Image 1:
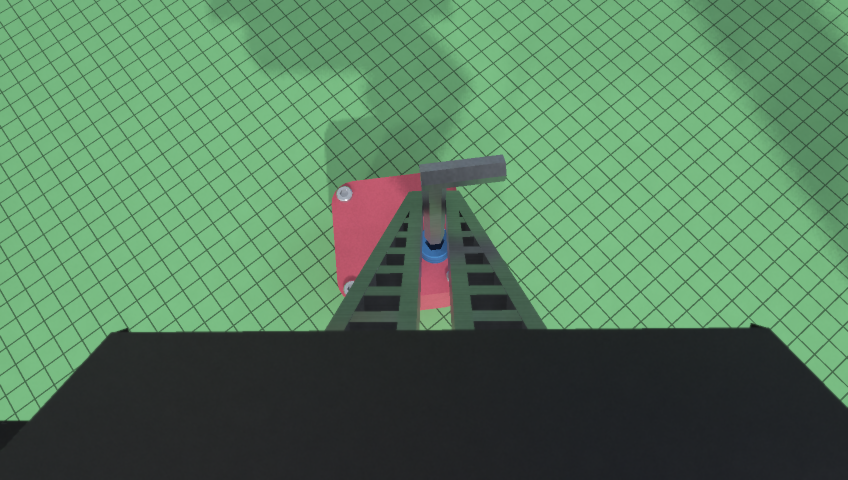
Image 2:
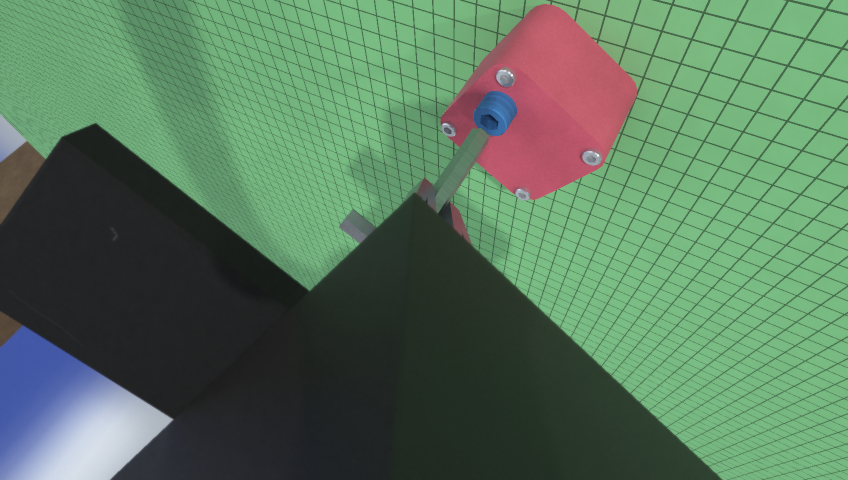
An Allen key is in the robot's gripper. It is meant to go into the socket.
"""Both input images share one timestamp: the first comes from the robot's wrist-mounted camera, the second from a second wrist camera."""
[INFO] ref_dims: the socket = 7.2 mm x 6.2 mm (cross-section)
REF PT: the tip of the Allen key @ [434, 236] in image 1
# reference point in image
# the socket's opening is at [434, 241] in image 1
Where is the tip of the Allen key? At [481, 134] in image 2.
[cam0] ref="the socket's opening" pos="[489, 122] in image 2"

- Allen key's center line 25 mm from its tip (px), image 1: [434, 212]
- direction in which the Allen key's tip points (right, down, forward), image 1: [0.02, 0.29, 0.96]
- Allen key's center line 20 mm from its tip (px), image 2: [452, 178]
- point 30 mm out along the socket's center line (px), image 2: [446, 187]
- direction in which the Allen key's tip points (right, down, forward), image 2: [0.49, -0.75, 0.44]
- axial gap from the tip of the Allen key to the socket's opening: 6 mm
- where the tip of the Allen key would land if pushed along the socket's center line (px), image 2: [489, 122]
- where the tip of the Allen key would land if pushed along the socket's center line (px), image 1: [434, 241]
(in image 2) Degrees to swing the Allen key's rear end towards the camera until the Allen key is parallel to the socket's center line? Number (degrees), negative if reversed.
0
